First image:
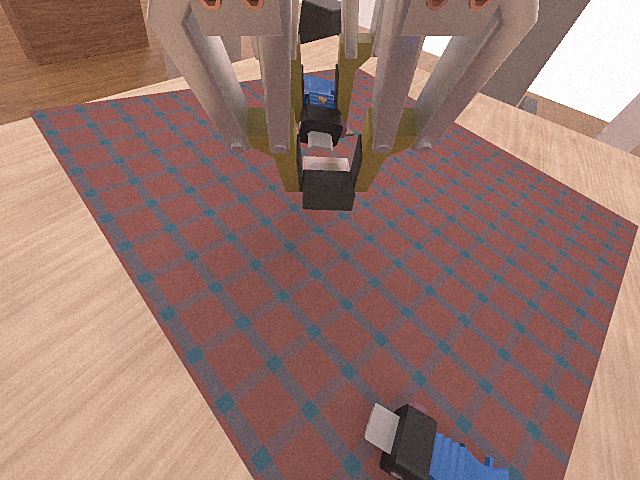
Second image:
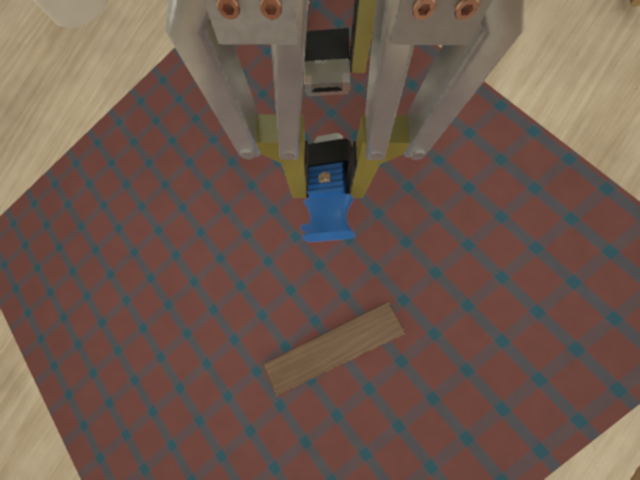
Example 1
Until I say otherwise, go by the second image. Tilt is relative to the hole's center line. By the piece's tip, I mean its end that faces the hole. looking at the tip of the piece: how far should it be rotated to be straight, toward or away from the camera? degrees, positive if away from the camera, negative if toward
-17°
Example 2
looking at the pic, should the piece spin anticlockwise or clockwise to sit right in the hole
clockwise
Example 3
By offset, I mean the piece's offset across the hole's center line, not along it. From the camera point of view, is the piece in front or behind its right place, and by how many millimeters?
Behind, 3.4 mm
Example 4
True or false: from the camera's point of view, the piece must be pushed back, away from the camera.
False
